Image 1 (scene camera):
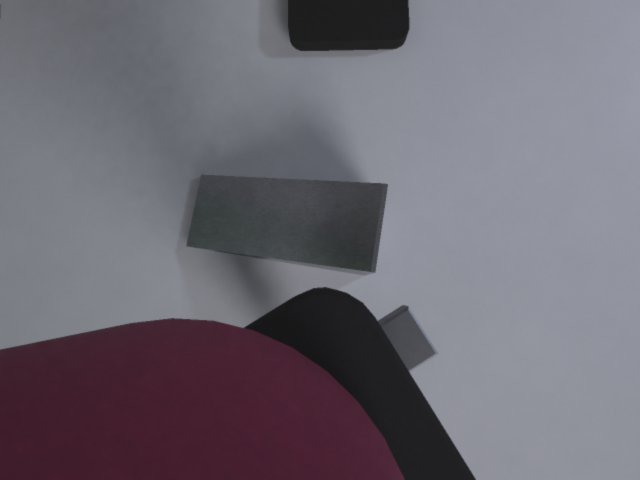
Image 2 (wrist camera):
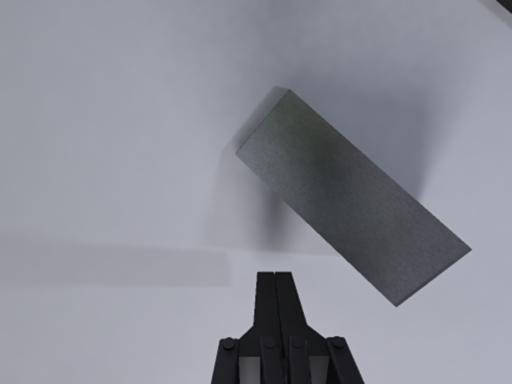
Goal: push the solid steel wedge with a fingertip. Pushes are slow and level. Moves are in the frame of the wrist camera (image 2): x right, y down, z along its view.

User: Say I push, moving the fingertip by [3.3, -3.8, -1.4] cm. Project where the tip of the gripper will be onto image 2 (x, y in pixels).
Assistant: [342, 222]

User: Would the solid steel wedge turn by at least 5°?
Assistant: No
